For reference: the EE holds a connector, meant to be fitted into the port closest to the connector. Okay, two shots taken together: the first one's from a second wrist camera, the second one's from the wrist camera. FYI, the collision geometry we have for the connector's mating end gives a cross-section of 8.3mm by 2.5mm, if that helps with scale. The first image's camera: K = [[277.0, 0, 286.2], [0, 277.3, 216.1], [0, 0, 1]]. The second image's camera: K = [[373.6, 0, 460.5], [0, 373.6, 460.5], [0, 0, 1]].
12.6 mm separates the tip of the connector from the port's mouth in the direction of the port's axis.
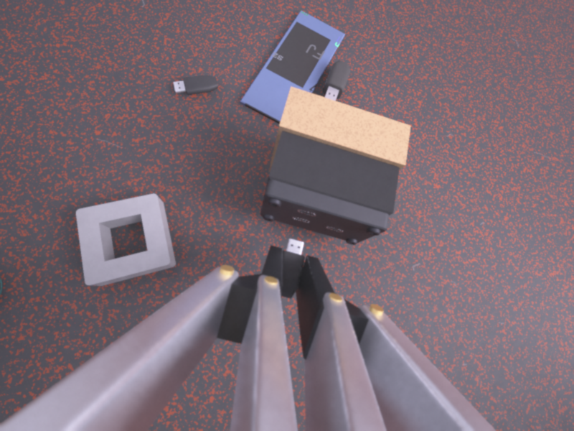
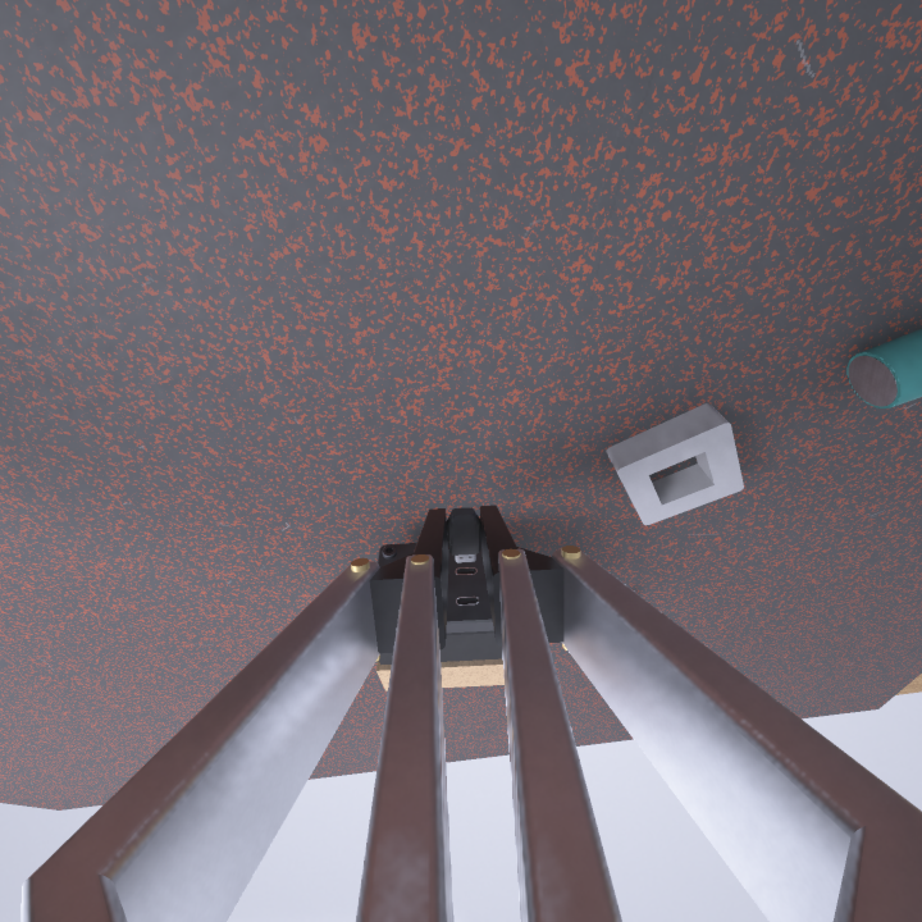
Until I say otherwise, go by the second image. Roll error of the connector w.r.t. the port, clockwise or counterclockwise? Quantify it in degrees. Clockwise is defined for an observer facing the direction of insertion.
1 deg counterclockwise
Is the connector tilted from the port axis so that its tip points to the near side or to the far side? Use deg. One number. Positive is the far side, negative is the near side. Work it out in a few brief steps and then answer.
Tip at (465, 559)
20 mm back along its center line: (463, 528)
If it were straight, that would be at (463, 528)
The difference has a component of 0.0 px to the far side
At about 2.13 px/mm, that's 0.0 / 2.13 = 0.0 mm
Its back end leans asin(0.0 / 20) = 0° that way
Answer: 0
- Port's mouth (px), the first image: (301, 219)
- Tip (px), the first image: (296, 240)
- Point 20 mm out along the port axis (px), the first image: (292, 255)
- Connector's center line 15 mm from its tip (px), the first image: (289, 268)
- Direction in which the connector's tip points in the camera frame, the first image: [0.24, -0.93, 0.29]
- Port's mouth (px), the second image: (466, 571)
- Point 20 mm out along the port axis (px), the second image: (464, 542)
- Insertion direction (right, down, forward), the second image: [0.04, 0.76, 0.65]
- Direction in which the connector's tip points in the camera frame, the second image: [0.04, 0.76, 0.65]
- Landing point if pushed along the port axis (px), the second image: (466, 577)
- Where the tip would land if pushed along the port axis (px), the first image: (301, 218)
